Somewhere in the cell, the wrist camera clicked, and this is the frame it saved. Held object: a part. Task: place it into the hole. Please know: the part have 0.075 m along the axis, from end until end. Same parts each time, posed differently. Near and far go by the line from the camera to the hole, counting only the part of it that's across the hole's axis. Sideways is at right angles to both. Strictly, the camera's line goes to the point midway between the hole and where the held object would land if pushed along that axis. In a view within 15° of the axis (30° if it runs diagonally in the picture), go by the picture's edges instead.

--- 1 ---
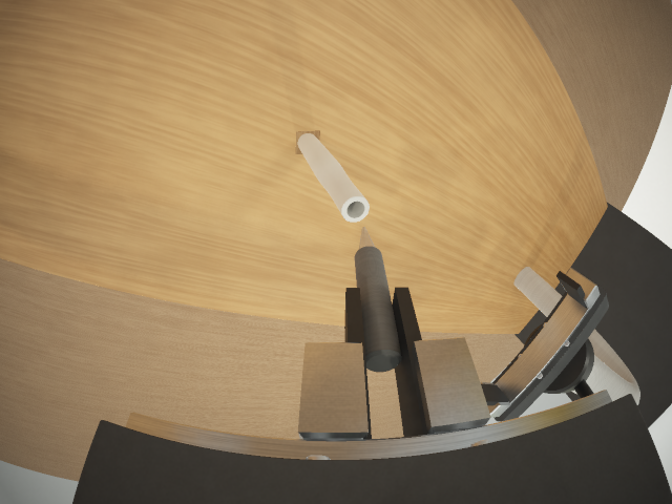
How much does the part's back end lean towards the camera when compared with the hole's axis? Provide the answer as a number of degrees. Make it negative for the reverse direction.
8
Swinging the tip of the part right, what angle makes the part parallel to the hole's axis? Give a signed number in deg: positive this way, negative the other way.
-13
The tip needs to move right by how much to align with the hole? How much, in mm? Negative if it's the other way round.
1.9
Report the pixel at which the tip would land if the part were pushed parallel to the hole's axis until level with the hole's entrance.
(355,215)
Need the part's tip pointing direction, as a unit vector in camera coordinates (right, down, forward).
[0.00, -0.58, 0.81]

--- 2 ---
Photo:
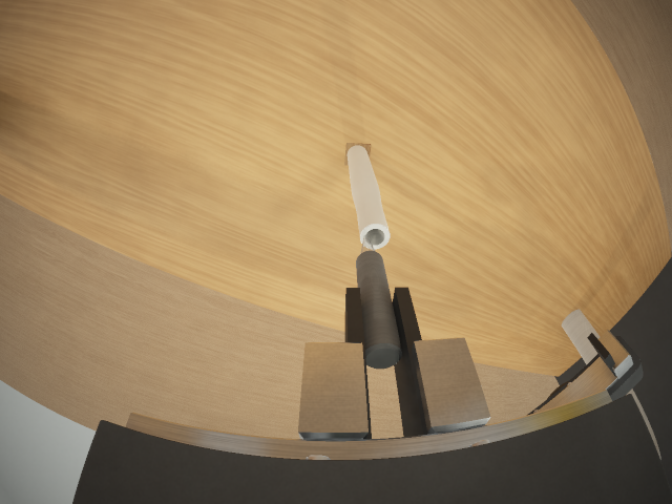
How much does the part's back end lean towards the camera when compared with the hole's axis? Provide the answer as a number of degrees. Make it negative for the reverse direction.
5
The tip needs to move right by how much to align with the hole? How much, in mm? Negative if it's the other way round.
4.5
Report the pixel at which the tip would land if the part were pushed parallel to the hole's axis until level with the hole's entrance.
(365,236)
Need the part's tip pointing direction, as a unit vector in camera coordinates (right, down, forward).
[0.02, -0.50, 0.86]

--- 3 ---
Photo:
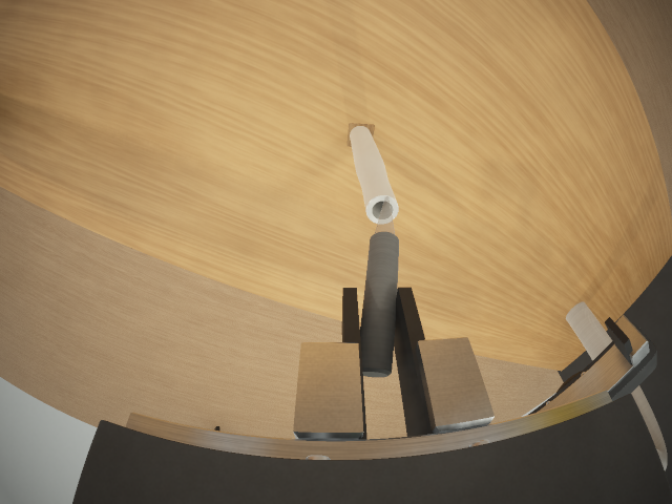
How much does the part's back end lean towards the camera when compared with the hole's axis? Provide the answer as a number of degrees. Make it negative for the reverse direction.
-16
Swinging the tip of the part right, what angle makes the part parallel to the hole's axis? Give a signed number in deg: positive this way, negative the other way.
-15
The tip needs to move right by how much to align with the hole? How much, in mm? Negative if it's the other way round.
-3.5
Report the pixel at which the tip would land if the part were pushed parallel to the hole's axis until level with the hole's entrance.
(386,196)
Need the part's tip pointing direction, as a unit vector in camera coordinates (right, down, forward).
[0.14, -0.83, 0.55]

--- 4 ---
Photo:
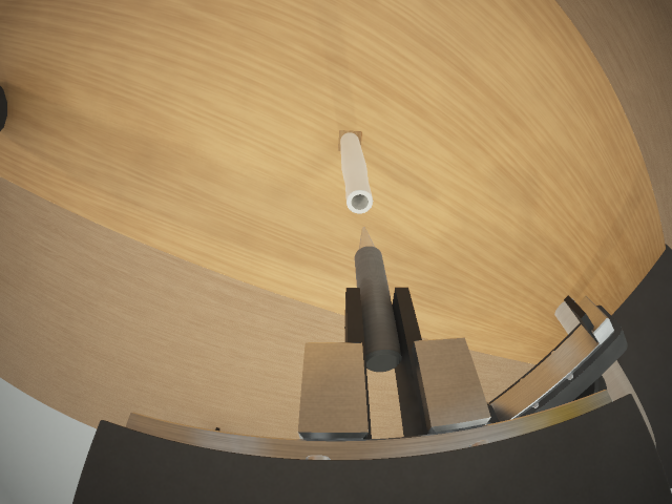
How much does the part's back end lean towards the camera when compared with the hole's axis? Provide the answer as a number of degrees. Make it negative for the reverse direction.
0
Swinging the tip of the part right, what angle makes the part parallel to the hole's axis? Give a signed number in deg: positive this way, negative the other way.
0
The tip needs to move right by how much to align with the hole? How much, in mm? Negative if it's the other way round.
0.0
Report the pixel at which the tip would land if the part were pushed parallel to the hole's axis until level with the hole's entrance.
(359,202)
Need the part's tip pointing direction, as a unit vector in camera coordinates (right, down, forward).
[0.00, -0.58, 0.81]

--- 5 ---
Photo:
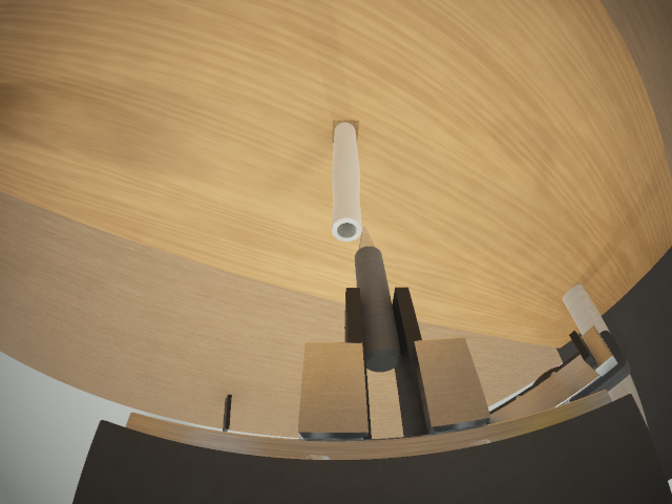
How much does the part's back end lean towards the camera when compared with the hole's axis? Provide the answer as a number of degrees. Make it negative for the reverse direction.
8
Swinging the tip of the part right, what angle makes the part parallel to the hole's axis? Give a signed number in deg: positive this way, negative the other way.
2
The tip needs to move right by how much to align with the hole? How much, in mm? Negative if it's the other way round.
-8.3
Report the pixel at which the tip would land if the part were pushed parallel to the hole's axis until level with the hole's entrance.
(363,226)
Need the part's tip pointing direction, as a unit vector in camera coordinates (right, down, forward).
[0.00, -0.58, 0.81]

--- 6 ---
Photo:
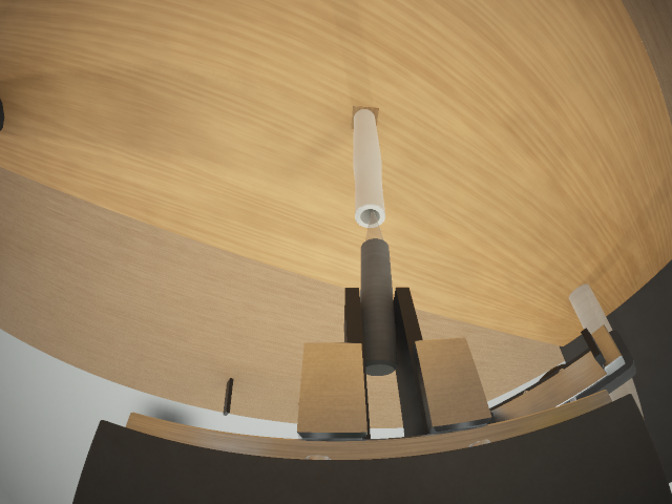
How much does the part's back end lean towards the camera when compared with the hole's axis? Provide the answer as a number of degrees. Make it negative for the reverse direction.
0
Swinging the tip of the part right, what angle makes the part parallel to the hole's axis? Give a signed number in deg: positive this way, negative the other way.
0
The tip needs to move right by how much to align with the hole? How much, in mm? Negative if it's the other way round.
-1.4
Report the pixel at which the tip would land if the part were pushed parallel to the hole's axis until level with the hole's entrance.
(372,207)
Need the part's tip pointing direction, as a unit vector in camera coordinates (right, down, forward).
[0.06, -0.71, 0.70]

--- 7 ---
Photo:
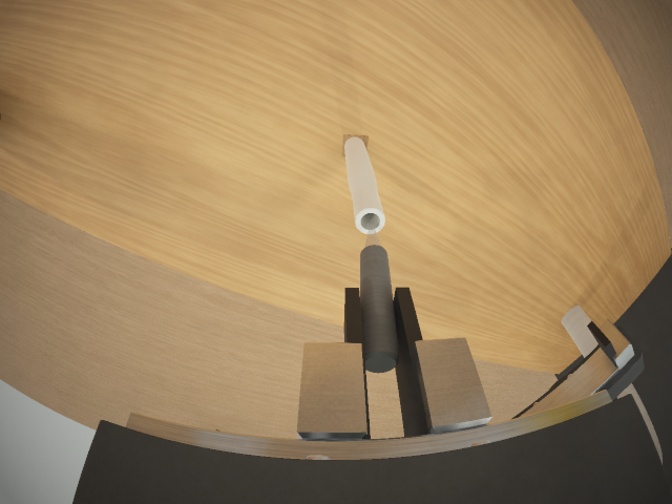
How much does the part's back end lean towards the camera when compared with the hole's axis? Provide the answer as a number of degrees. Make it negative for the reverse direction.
-1
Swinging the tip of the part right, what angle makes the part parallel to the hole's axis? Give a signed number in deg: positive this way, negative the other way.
-4
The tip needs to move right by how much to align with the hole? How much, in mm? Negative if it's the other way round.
-0.2
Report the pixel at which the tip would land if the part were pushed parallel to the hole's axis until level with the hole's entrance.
(370,221)
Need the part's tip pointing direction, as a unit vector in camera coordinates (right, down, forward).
[0.06, -0.60, 0.80]

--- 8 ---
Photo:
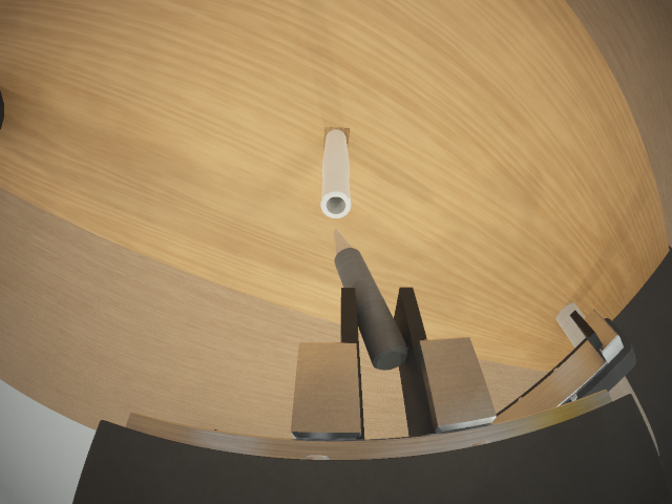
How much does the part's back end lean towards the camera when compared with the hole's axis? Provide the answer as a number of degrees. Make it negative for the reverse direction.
1
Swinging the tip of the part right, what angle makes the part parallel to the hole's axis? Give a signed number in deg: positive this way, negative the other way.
13
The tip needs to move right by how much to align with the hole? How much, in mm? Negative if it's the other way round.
0.2
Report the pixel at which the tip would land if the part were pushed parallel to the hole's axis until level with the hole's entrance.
(335,220)
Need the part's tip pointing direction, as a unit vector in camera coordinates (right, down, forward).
[-0.22, -0.55, 0.80]
